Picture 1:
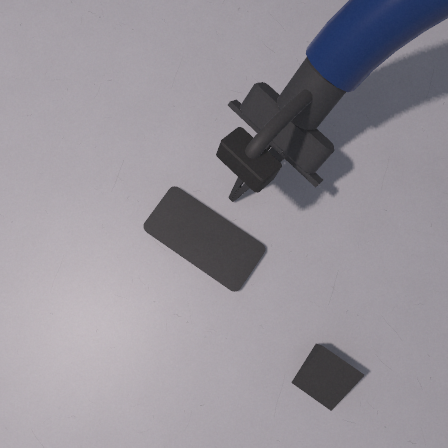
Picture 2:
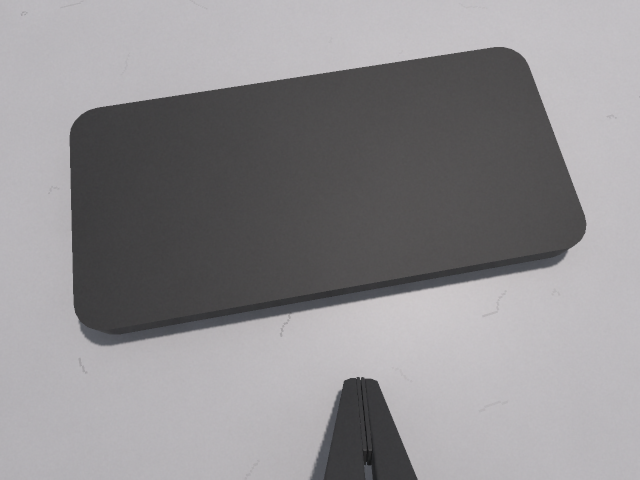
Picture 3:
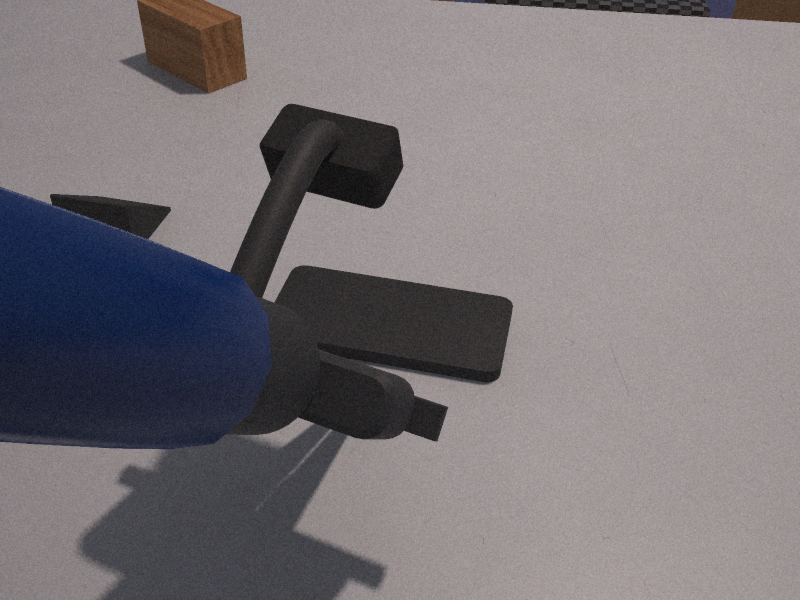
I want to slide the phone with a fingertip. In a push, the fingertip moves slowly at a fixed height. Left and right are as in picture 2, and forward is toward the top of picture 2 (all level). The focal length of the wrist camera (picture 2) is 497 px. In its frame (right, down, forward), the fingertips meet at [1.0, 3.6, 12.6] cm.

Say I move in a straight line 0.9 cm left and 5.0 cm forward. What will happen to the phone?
It slides along with almost no turn.

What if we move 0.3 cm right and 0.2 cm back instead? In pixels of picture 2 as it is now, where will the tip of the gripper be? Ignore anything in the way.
[372, 392]

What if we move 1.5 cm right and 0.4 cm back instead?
[422, 399]

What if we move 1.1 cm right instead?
[403, 384]

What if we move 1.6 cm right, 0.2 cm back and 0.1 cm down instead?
[423, 392]
